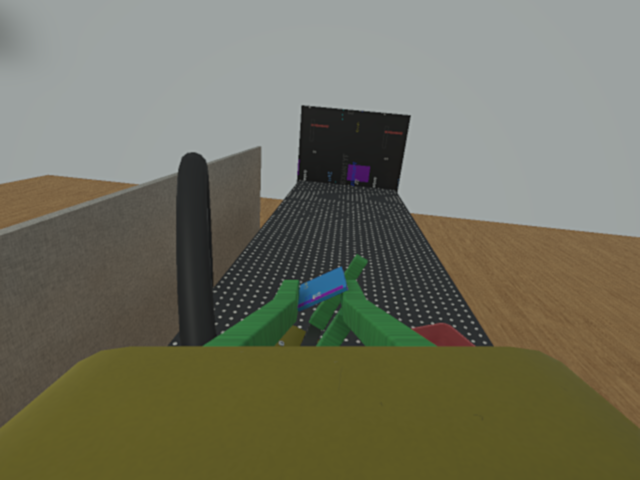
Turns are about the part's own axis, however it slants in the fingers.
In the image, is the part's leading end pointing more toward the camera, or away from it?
Away

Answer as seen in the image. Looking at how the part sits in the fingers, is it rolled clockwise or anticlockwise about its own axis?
Anticlockwise
